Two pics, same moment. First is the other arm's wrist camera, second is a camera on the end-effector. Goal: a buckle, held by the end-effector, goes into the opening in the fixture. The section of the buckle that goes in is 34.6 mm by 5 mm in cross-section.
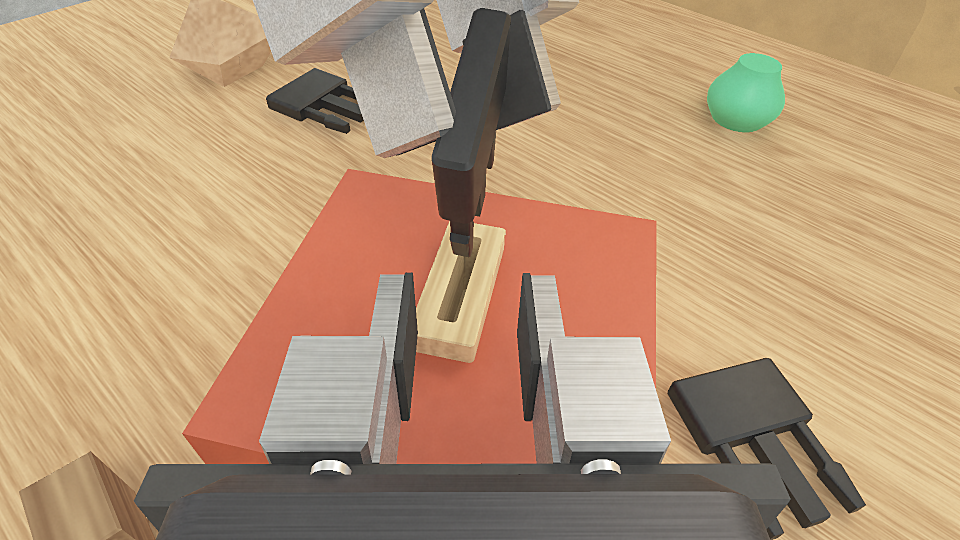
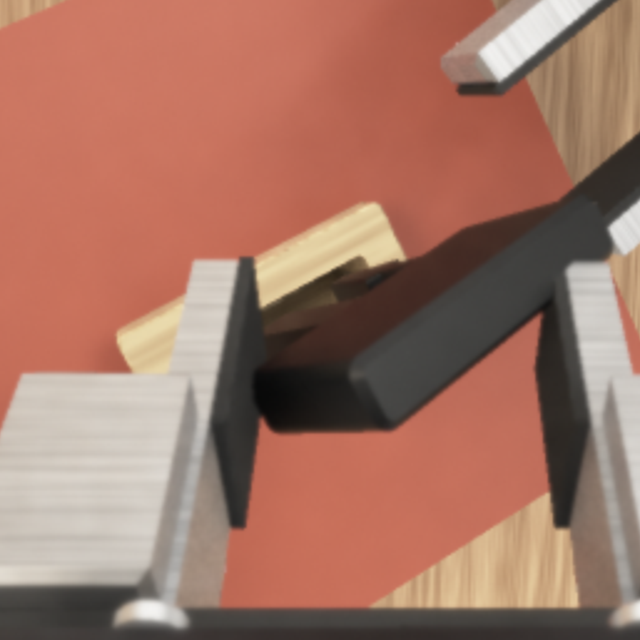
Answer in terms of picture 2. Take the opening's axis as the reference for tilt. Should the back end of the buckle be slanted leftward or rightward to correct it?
It should be slanted leftward.

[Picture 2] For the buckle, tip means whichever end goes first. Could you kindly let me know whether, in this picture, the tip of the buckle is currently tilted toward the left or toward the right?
The tip is tilted toward the left.

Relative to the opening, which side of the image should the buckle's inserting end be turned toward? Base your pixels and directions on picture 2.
Right

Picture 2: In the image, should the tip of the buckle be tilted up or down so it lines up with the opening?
up

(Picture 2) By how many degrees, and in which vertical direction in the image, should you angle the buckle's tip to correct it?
12° up

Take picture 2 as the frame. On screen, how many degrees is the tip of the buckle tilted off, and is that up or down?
12°, down

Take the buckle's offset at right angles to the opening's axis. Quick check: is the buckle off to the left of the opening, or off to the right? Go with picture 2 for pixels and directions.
It's off to the left.

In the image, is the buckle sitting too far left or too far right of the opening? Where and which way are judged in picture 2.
Left

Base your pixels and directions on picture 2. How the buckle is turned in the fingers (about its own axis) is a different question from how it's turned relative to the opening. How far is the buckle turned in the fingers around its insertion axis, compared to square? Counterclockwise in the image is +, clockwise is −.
34°
